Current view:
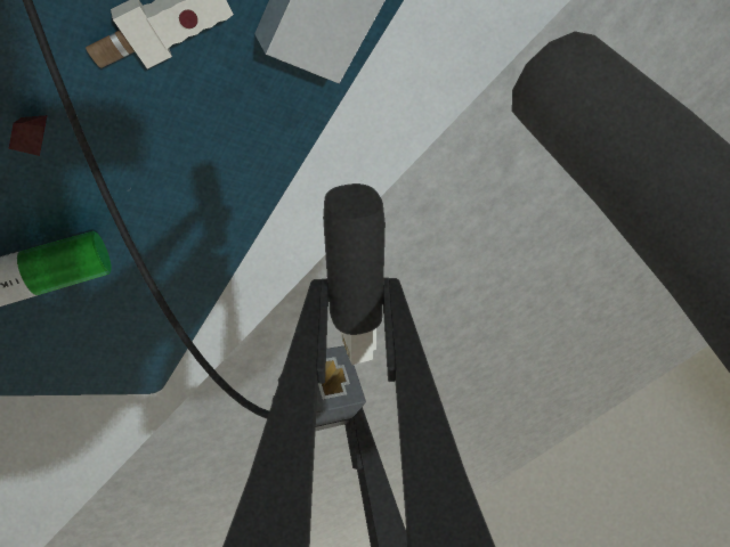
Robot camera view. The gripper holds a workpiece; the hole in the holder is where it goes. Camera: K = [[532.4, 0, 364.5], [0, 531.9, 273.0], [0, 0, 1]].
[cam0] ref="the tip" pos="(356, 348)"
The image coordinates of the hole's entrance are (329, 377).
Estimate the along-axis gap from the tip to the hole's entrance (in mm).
21.7 mm
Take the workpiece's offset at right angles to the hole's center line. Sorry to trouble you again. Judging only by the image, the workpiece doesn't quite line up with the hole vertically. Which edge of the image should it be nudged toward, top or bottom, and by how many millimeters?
Bottom, 0.7 mm
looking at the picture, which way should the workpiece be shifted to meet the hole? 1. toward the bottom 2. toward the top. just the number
1
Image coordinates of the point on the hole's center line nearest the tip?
(349, 349)
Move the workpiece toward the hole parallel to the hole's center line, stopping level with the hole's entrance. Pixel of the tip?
(335, 376)
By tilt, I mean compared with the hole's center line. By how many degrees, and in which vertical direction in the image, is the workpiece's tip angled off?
11.7° down
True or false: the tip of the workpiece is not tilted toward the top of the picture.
True
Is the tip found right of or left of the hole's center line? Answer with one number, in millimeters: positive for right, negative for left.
2.3
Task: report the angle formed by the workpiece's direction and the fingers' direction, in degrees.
90.0 deg
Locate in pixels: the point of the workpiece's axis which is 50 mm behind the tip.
(353, 217)
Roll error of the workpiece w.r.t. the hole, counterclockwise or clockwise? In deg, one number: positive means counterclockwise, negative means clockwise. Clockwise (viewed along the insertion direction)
-2.6
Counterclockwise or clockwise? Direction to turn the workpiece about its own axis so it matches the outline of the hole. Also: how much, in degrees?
Counterclockwise, 2.6 deg
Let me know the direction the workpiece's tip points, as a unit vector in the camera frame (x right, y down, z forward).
[0.00, 0.73, 0.68]
